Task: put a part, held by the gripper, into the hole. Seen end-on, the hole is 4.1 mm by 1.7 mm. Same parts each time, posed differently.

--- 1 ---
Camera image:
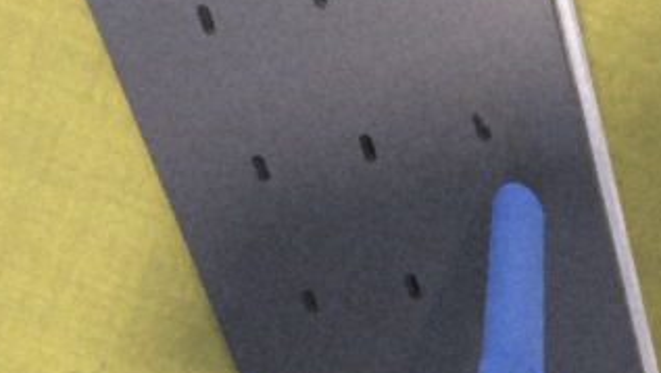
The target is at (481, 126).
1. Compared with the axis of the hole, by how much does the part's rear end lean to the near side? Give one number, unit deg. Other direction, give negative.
-3

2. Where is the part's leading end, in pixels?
(519, 190)

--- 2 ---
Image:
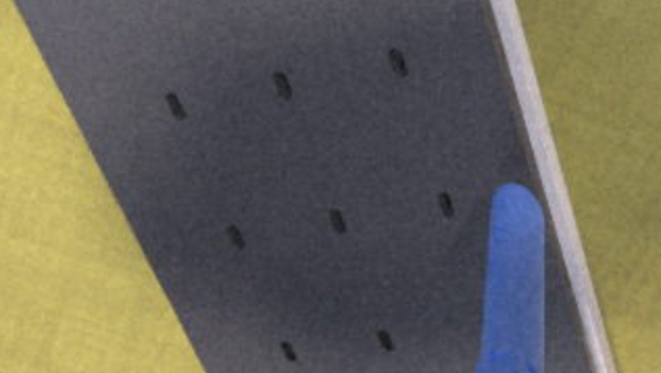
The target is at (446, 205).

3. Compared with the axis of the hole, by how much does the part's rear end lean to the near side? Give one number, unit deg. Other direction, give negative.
3

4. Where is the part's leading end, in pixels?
(518, 190)

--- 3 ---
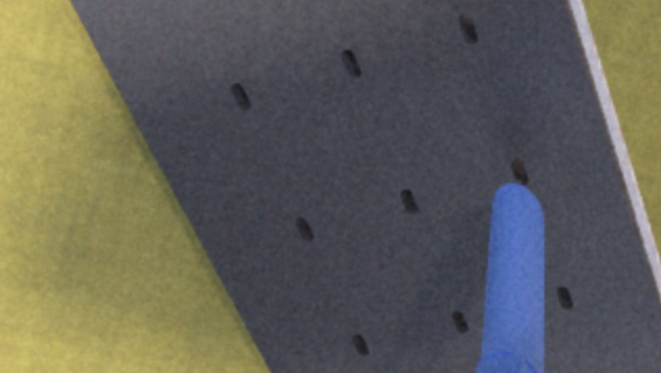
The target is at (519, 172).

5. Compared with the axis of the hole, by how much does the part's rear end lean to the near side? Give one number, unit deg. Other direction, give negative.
0

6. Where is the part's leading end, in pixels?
(518, 190)

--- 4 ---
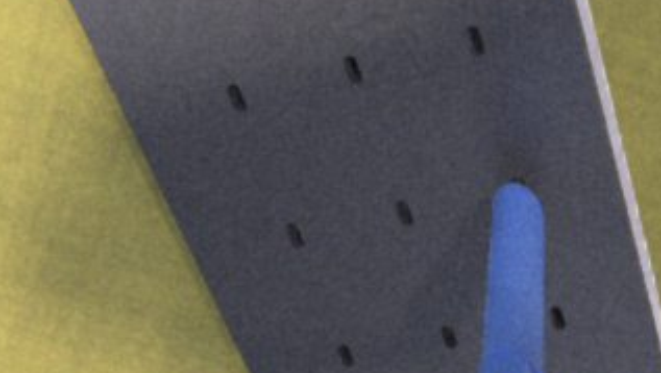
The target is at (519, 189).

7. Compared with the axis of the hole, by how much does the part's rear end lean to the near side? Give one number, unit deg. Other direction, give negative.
0

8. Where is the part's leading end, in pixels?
(519, 190)

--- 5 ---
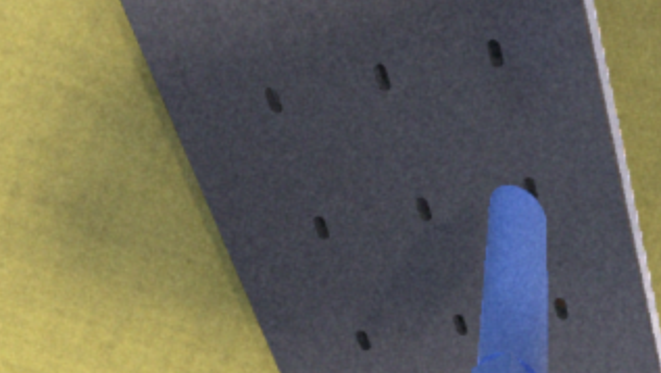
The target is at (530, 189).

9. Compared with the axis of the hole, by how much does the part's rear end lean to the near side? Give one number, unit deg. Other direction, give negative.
0

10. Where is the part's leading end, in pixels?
(519, 190)

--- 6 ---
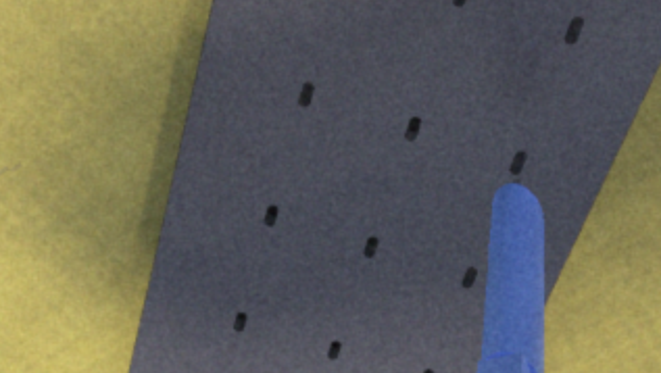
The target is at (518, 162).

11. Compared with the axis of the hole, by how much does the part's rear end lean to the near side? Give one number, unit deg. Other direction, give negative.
0

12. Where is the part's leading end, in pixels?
(518, 190)

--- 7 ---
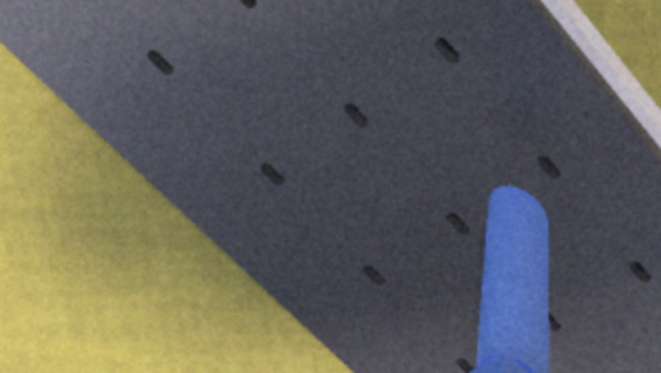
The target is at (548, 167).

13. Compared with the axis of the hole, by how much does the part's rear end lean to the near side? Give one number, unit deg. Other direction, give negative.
2

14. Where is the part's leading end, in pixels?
(519, 190)

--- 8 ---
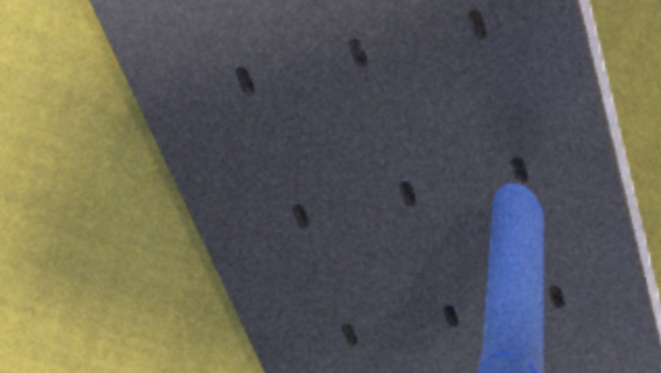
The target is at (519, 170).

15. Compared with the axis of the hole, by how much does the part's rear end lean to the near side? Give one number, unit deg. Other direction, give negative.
0

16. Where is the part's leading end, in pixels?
(519, 190)
